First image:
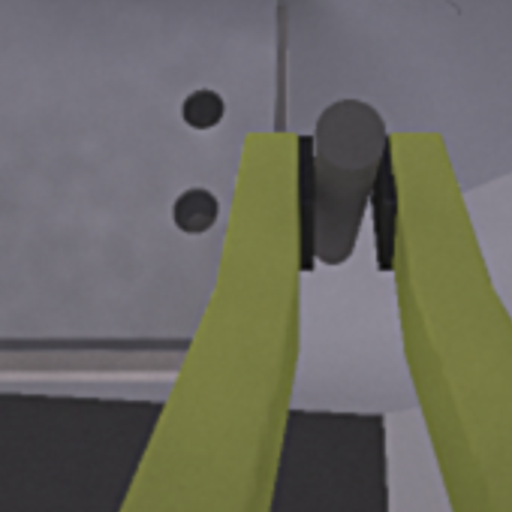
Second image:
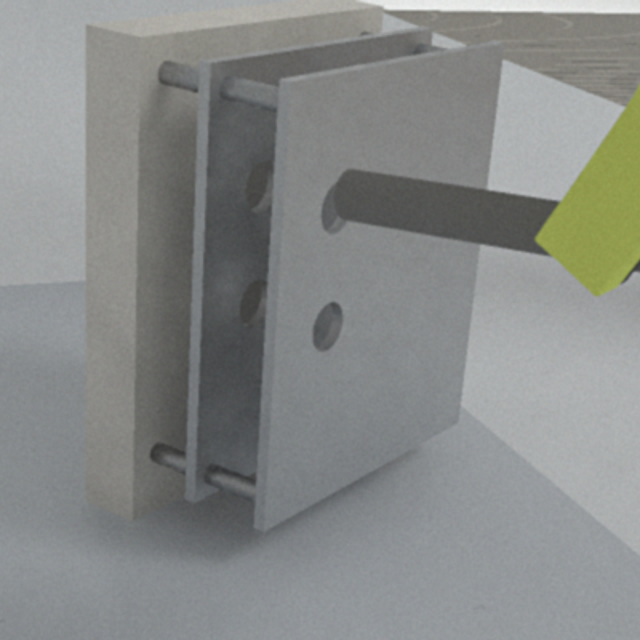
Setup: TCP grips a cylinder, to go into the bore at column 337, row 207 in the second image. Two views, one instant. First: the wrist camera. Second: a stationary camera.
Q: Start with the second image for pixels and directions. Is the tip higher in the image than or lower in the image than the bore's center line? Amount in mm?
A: higher, 3.1 mm
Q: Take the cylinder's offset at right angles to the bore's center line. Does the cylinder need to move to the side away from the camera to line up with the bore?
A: Yes
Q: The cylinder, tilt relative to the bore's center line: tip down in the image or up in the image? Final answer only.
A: down
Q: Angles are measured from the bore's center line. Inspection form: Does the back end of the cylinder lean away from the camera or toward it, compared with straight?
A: The back end leans 1.5° toward the camera.
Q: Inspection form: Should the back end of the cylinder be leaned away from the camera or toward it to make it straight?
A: The back end should be leaned 1.5° away from the camera.
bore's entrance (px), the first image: [195, 210]
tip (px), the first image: [332, 241]
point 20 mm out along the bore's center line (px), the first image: [186, 183]
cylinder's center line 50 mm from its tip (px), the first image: [342, 183]
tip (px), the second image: [348, 194]
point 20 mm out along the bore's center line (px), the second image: [415, 229]
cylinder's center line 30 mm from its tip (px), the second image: [491, 218]
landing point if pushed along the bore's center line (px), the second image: [242, 165]
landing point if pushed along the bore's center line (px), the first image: [329, 270]
